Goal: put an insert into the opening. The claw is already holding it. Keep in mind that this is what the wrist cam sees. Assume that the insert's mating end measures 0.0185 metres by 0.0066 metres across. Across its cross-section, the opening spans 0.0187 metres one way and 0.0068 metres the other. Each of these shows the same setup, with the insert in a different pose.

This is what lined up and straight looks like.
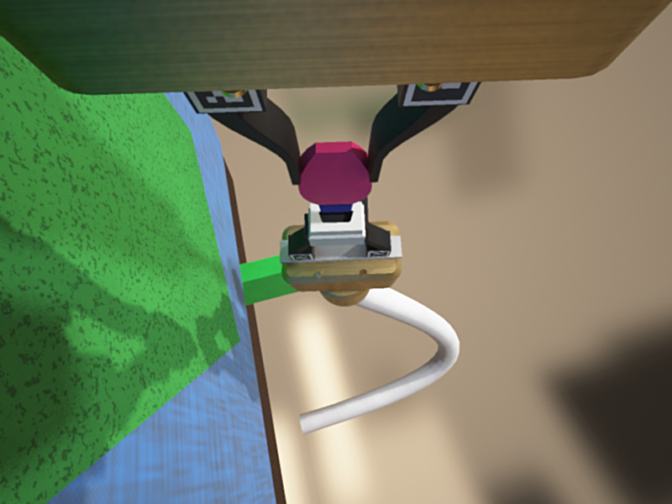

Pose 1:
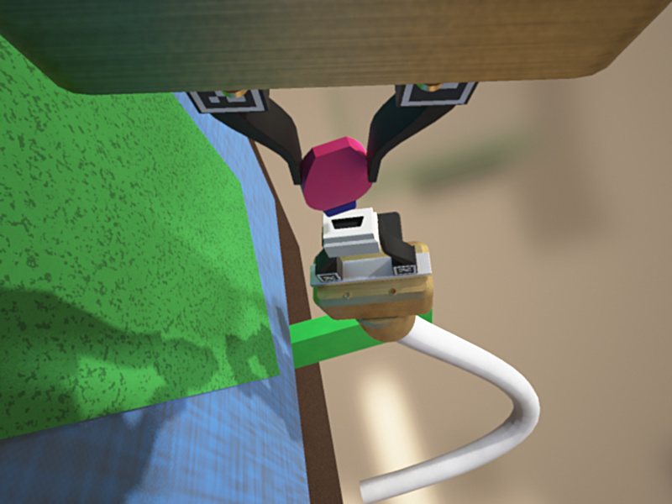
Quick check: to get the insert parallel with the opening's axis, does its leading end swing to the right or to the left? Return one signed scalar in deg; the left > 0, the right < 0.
-5

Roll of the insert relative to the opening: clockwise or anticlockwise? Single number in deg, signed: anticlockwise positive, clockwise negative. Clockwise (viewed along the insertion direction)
16

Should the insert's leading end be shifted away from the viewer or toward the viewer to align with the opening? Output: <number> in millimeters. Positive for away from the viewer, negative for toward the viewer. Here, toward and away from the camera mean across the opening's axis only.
3.8

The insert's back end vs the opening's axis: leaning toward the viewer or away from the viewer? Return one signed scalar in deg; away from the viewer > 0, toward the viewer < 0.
-11

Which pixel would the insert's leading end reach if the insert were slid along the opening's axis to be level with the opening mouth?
(347, 229)
